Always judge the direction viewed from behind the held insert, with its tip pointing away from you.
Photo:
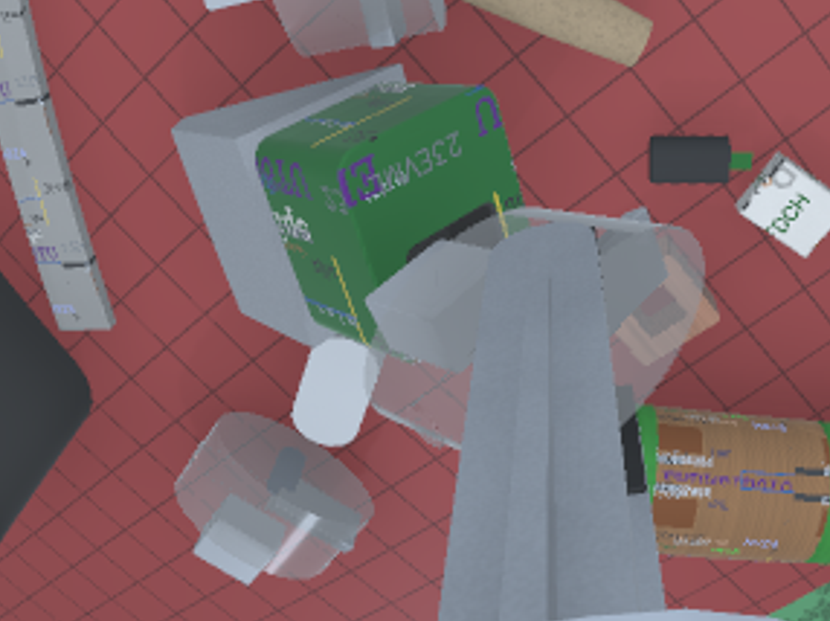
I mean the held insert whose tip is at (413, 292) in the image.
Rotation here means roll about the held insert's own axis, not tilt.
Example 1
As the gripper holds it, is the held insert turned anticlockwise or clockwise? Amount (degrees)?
Anticlockwise, 7°
